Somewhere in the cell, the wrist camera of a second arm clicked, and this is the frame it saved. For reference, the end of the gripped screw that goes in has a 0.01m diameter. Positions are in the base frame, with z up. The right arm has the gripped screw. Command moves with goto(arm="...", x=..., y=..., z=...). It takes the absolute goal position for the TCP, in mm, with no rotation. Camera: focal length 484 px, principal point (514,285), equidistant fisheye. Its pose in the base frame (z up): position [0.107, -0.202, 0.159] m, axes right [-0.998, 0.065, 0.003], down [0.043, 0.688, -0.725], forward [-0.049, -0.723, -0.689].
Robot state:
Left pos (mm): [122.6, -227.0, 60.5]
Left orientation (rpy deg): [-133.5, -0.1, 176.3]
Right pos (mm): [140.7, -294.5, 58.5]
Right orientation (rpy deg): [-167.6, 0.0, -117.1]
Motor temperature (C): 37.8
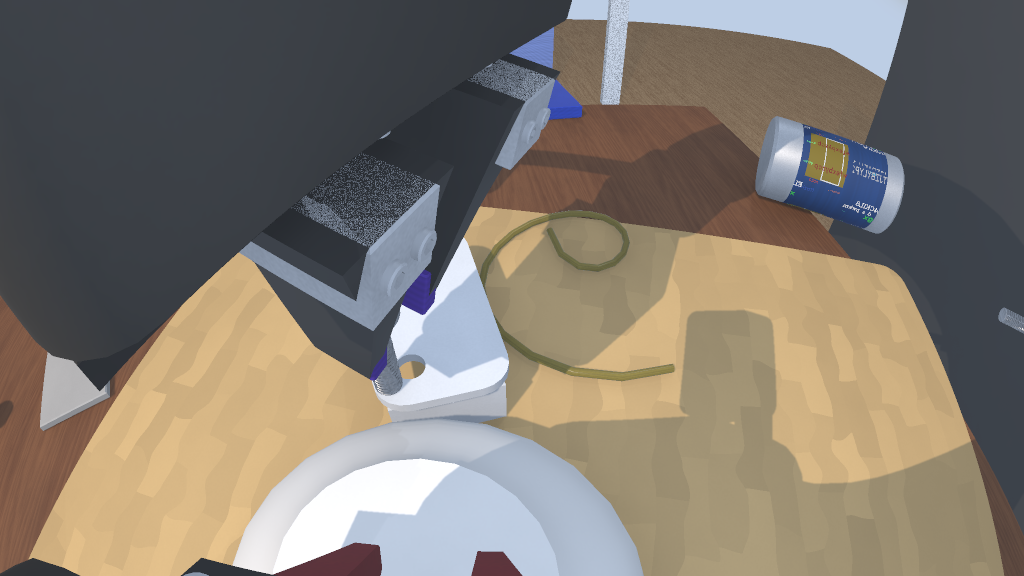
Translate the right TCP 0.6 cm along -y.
goto(arm="right", x=140.7, y=-300.5, z=58.5)

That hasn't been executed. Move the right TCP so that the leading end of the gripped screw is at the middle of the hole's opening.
goto(arm="right", x=133.9, y=-302.0, z=58.2)
